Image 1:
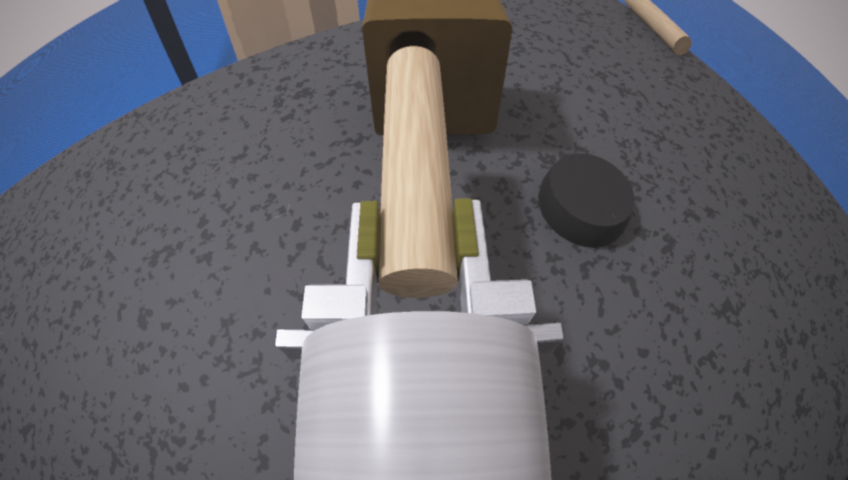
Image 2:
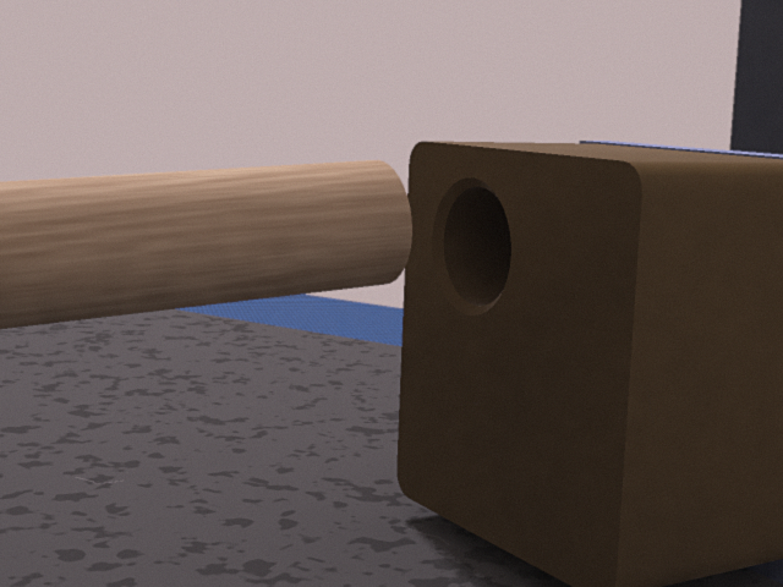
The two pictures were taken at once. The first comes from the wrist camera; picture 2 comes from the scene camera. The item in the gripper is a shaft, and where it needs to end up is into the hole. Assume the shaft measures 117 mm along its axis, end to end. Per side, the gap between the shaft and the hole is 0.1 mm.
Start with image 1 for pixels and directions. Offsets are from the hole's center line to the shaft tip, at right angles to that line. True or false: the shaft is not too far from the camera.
True

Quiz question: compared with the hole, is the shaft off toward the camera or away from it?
Toward it

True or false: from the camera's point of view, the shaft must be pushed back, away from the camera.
True

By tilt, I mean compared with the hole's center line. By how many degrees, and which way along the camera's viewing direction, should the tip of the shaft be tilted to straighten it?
3° away from the camera
